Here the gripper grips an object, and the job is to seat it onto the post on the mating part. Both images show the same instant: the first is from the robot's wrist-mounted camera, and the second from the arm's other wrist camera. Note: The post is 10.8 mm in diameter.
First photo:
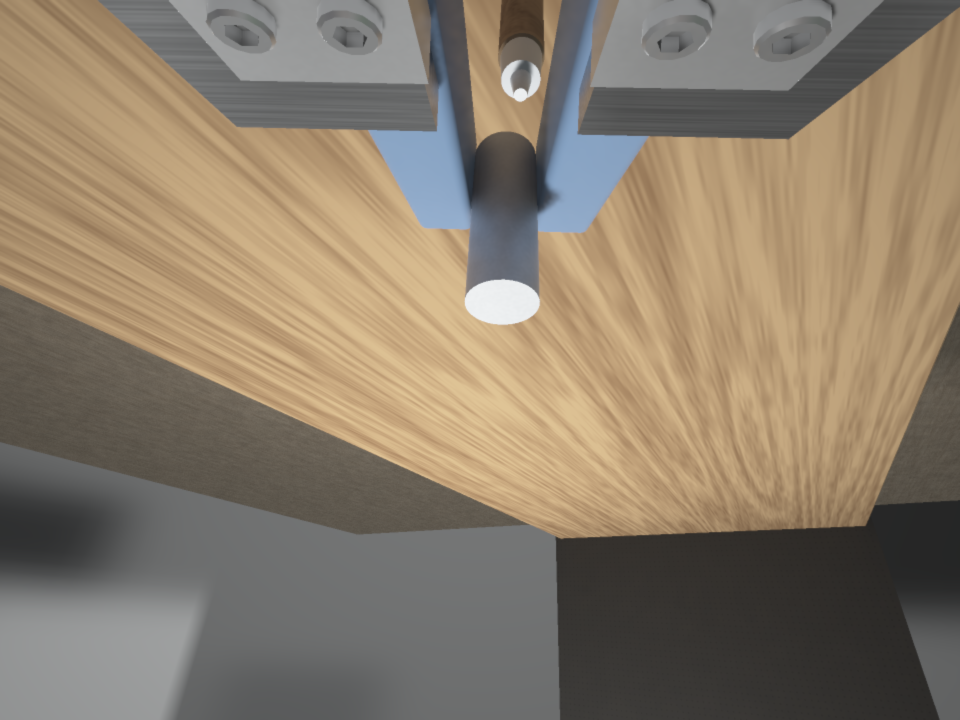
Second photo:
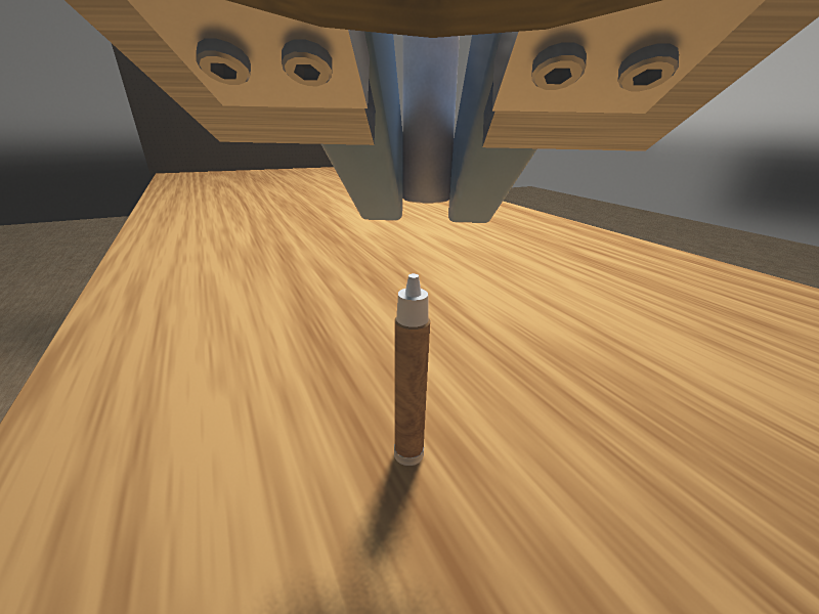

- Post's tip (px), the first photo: x=520, y=95
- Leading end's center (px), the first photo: x=505, y=158
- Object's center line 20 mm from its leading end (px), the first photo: x=503, y=224
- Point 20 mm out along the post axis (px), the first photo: x=519, y=148
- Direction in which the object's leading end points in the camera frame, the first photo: [0.04, -0.87, 0.49]
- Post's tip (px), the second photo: x=413, y=275
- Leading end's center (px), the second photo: x=426, y=199
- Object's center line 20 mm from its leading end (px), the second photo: x=428, y=118
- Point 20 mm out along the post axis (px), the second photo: x=415, y=210
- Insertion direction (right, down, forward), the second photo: [-0.02, 0.88, 0.48]
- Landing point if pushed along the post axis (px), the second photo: x=423, y=276
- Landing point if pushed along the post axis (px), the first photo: x=508, y=94
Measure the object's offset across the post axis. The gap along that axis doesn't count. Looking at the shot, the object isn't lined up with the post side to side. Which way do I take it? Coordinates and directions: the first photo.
Right
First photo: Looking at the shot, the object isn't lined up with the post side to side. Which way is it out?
Left
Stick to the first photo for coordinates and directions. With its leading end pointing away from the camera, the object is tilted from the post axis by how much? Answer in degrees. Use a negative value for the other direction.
0
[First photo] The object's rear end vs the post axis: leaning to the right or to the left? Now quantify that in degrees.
1° right
